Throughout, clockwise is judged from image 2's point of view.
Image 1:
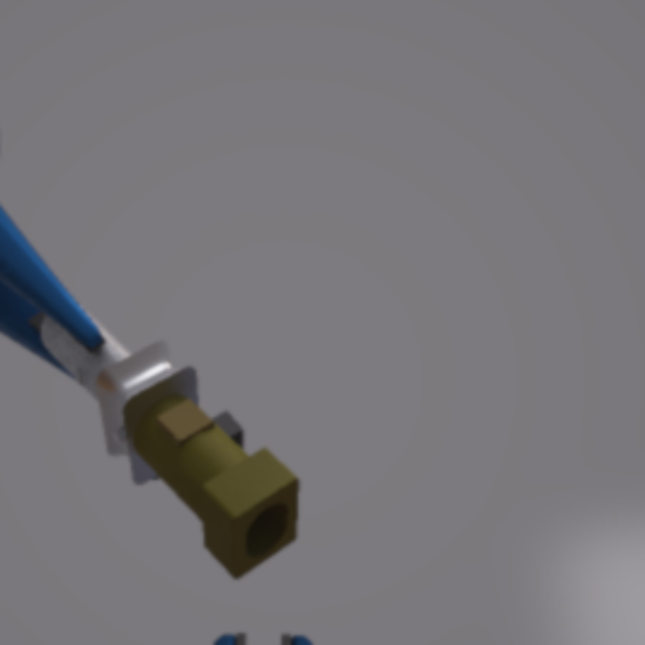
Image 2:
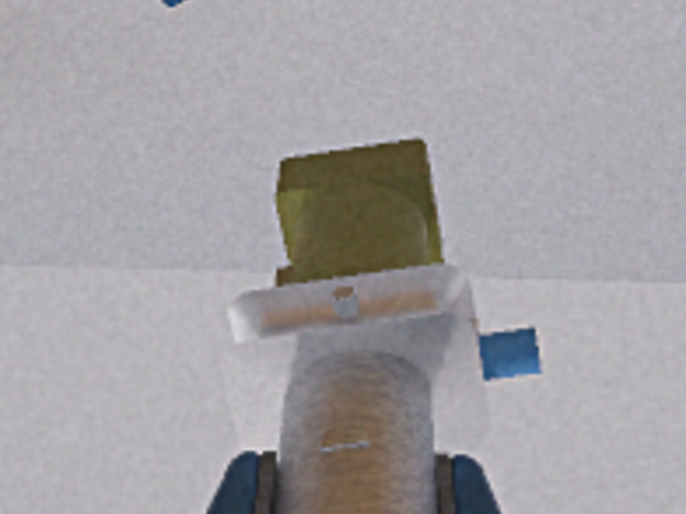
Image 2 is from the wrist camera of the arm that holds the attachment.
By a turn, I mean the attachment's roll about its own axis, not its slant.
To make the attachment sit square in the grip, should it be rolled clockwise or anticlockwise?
clockwise
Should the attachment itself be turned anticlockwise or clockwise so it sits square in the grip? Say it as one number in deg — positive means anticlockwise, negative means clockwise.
-10.7
